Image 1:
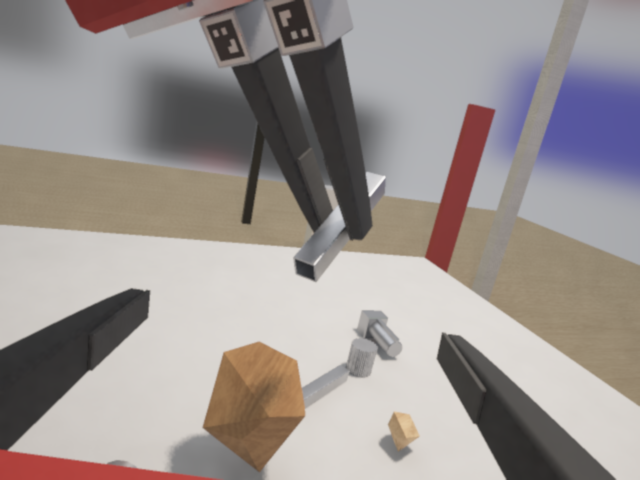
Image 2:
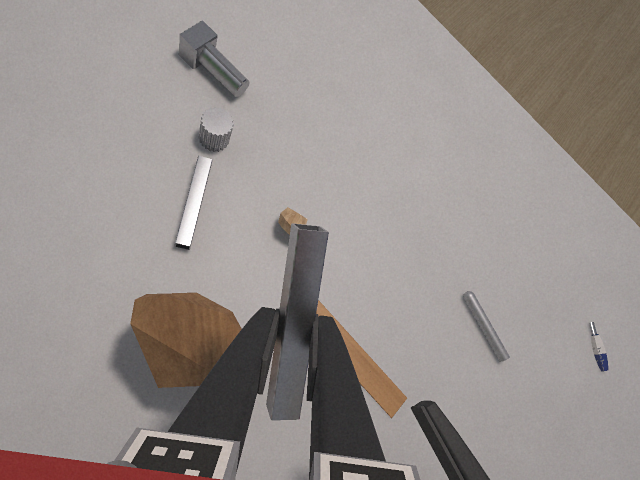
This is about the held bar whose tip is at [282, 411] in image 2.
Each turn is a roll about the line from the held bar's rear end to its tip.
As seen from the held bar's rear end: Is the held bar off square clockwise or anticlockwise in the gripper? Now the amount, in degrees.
Anticlockwise, 16 degrees

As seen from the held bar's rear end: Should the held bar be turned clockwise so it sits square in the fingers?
Yes

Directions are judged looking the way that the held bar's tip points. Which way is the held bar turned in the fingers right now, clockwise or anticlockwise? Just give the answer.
Anticlockwise
